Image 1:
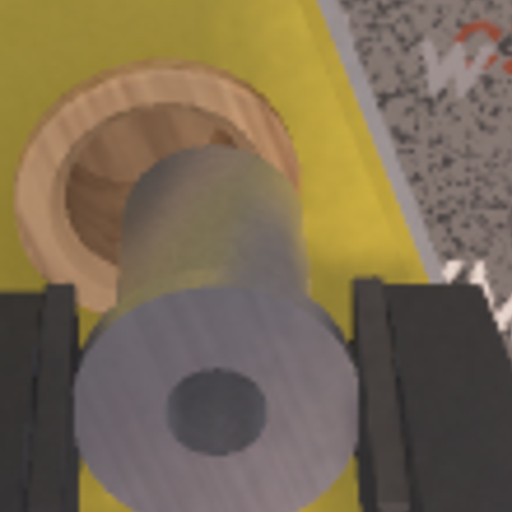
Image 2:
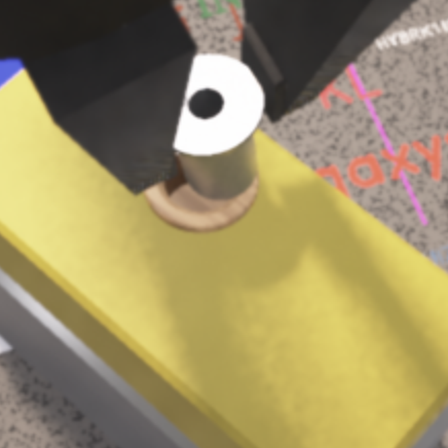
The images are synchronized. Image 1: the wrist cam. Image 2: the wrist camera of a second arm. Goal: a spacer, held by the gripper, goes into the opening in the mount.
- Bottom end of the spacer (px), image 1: (212, 226)
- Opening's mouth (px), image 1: (160, 201)
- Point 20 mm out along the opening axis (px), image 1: (199, 366)
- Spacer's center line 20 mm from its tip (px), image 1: (216, 393)
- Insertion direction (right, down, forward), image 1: [-0.14, -0.35, 0.93]
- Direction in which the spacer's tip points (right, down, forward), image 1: [0.00, -0.34, 0.94]
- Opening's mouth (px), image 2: (200, 175)
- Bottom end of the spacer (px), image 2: (221, 167)
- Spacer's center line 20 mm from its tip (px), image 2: (207, 109)
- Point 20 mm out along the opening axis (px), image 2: (201, 114)
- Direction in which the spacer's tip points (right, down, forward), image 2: [0.13, 0.39, 0.91]
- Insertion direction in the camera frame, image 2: [0.00, 0.43, 0.90]
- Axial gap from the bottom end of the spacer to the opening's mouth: 2.1 mm
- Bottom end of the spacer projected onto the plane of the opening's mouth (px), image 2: (221, 172)
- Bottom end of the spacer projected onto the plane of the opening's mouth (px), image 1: (208, 211)

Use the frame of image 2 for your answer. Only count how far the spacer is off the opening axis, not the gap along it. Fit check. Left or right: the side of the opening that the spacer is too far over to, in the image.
Right

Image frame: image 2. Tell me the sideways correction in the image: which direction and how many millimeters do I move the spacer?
Left, 3.7 mm

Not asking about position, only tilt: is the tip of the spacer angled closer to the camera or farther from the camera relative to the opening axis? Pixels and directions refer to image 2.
Farther

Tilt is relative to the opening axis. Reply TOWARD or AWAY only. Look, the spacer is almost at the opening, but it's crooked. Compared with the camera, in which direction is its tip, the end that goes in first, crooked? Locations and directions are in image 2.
AWAY

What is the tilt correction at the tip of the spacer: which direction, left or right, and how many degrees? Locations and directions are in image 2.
Left, 8°

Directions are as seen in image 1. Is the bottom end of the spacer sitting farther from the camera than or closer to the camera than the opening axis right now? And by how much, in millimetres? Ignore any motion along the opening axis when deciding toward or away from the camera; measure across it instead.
Farther, 1.9 mm

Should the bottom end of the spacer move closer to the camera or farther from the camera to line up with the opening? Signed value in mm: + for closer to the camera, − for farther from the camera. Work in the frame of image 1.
1.9
